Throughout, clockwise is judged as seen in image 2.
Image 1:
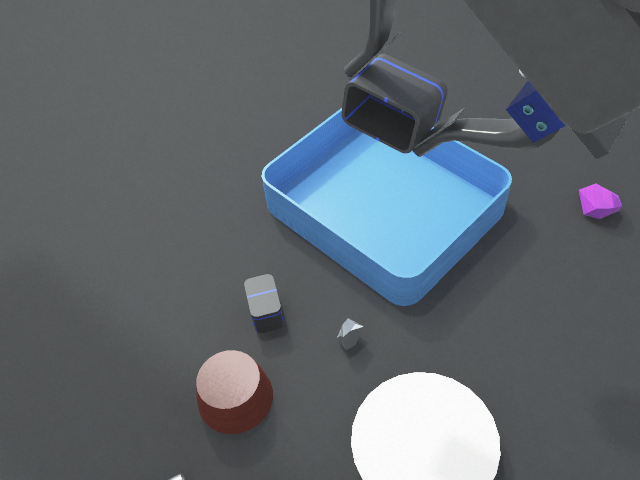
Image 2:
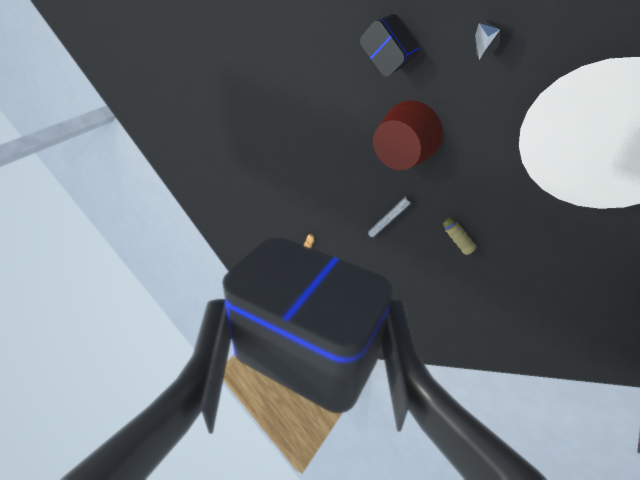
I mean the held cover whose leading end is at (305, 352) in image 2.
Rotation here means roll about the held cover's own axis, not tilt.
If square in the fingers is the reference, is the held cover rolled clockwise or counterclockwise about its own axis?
clockwise
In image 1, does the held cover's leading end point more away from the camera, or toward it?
toward
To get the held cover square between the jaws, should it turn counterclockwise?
yes
